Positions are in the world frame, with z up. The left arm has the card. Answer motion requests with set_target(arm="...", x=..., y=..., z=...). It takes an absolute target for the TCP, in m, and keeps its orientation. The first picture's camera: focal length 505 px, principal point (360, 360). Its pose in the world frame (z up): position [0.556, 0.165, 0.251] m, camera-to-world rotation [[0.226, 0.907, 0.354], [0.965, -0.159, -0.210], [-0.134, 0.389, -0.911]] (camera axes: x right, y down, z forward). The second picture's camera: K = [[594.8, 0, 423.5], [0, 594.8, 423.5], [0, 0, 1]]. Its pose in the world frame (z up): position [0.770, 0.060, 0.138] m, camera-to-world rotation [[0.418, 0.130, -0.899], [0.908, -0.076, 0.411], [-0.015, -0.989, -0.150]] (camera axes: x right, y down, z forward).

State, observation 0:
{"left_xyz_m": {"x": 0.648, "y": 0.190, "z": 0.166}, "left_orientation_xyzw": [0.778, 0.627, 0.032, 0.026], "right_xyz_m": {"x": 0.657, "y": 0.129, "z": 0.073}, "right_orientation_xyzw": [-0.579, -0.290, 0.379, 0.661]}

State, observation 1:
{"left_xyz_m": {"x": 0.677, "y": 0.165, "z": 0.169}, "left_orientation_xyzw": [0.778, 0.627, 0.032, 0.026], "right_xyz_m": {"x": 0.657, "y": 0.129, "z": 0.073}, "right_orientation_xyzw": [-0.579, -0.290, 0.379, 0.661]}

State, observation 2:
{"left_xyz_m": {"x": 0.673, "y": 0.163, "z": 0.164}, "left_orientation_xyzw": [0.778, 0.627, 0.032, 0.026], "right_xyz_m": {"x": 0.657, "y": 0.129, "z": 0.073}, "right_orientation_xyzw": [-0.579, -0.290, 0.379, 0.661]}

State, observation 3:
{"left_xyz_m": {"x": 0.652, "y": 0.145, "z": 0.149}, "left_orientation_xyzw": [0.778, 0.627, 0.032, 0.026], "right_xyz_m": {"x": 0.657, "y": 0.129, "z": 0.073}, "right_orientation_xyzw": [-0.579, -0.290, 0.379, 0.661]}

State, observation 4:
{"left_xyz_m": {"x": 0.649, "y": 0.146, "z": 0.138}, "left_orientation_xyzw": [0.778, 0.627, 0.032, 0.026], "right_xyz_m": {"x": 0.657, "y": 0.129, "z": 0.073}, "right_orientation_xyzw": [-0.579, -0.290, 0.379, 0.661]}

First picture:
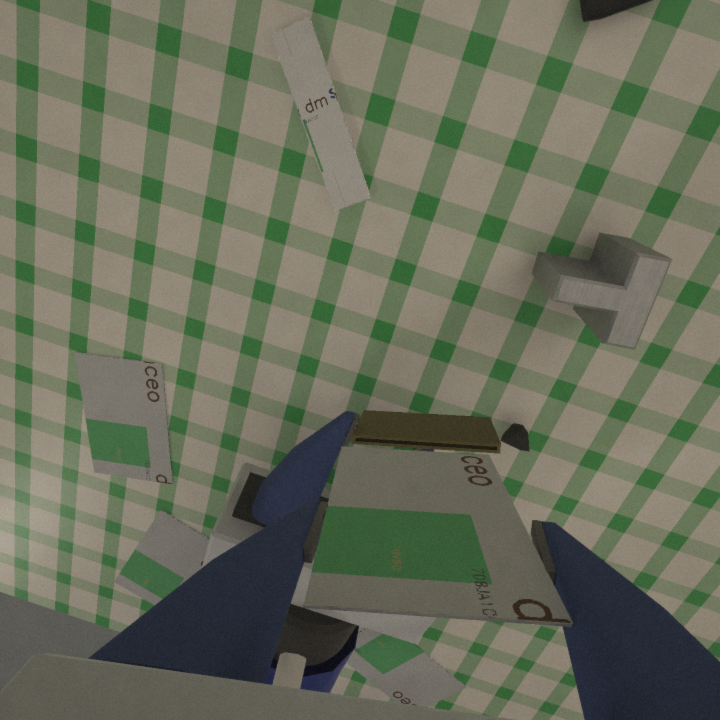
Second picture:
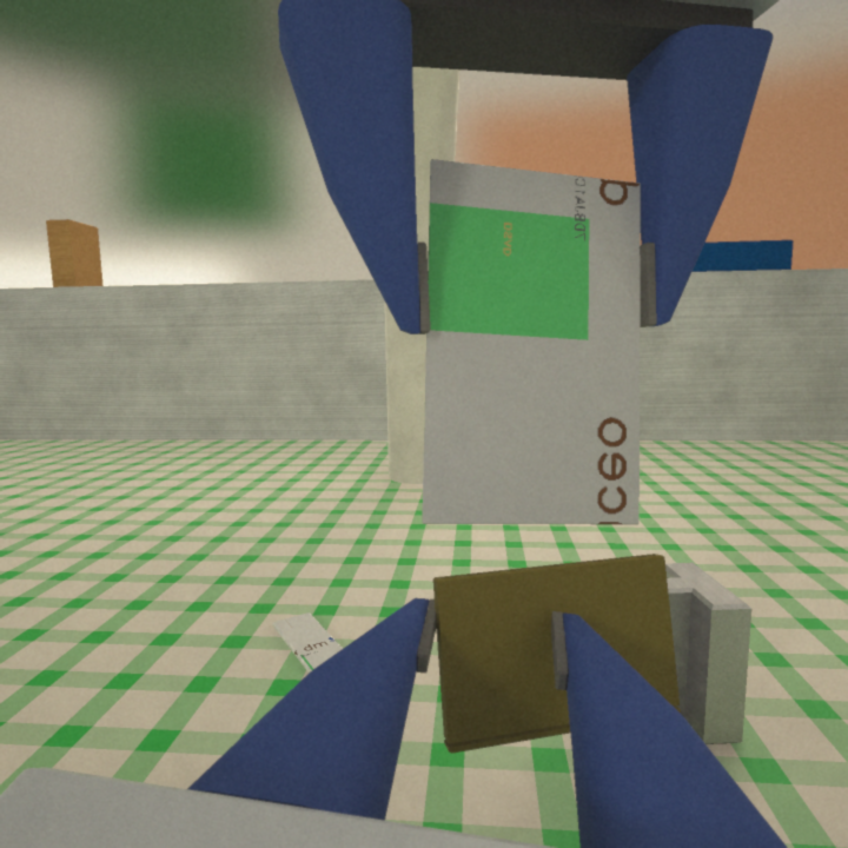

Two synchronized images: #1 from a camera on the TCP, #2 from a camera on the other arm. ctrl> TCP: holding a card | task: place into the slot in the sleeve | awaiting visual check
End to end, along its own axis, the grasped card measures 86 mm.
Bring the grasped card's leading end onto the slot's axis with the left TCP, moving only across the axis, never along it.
set_target(arm="left", x=0.650, y=0.149, z=0.138)
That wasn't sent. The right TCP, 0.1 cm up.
set_target(arm="right", x=0.657, y=0.129, z=0.074)
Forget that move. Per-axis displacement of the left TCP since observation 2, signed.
{"x": -0.024, "y": -0.017, "z": -0.026}
